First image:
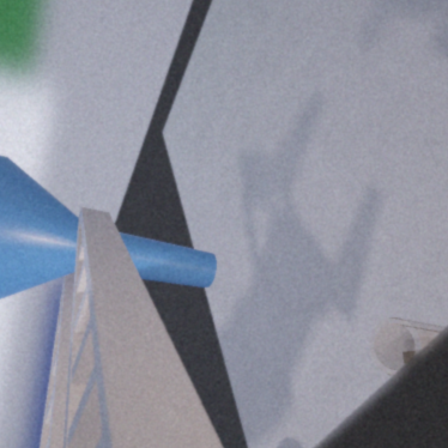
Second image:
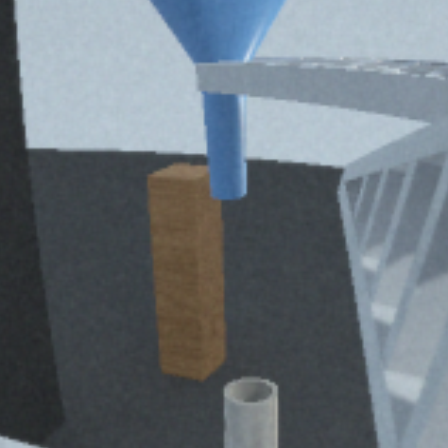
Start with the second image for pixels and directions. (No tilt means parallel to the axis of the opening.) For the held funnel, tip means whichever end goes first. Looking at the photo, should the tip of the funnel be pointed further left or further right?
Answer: It should be pointed further left.

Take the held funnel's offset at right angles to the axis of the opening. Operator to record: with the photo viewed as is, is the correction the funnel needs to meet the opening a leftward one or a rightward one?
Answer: Rightward

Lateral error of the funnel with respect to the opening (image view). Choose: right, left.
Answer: Left

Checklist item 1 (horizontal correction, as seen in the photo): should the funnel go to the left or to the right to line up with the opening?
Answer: Right

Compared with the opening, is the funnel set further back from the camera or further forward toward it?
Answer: Further back

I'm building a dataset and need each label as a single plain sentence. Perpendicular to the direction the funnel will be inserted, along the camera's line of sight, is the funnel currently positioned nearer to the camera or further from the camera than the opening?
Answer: It is positioned further from the camera.

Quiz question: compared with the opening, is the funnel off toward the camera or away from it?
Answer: Away from it
